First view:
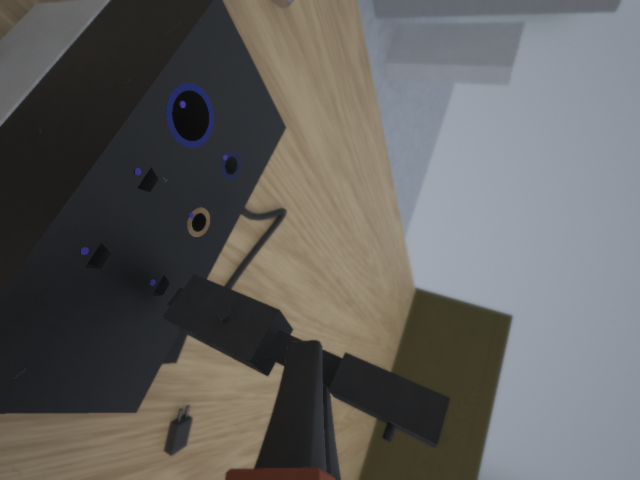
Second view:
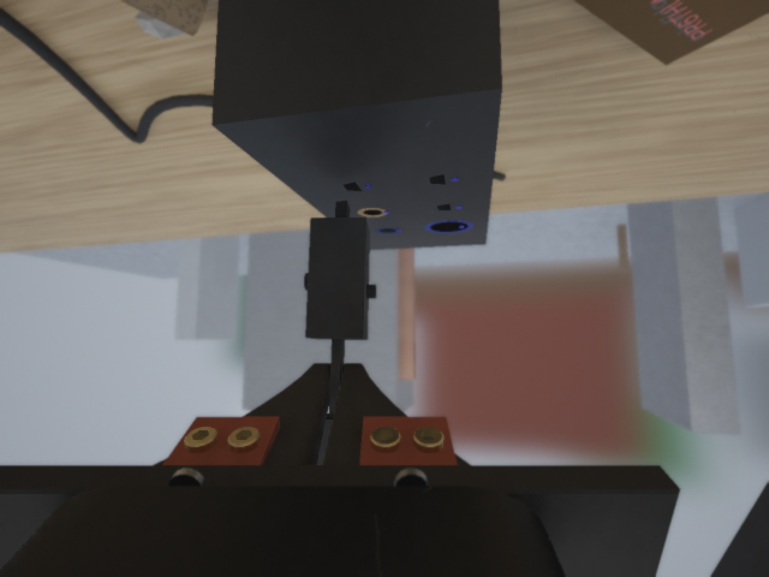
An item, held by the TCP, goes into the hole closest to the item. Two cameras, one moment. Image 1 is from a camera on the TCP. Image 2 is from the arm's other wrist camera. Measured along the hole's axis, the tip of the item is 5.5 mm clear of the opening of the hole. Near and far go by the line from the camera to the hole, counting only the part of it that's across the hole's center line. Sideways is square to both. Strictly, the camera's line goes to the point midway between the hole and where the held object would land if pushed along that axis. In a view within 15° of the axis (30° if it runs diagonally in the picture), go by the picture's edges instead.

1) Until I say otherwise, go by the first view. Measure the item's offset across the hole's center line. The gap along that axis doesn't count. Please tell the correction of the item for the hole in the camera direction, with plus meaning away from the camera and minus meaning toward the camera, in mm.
-2.2 mm
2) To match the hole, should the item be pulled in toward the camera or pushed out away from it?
Pulled in
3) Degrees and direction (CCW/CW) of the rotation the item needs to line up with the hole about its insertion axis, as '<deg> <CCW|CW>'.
10 CCW
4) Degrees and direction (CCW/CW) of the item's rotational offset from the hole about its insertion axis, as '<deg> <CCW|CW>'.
10 CW
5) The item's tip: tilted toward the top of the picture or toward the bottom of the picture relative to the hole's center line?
Up
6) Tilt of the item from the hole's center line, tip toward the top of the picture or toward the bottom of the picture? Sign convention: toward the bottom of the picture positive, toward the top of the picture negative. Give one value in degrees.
-2
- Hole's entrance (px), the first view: (162, 287)
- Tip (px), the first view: (176, 298)
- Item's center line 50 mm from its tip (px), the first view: (306, 359)
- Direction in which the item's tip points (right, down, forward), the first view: [-0.88, -0.26, 0.40]
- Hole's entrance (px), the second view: (351, 187)
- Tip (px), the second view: (342, 204)
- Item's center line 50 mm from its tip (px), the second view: (337, 379)
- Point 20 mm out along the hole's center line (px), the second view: (351, 253)
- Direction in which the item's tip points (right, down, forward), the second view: [0.02, -0.99, 0.15]
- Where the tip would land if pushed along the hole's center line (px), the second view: (343, 186)
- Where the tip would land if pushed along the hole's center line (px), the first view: (164, 293)
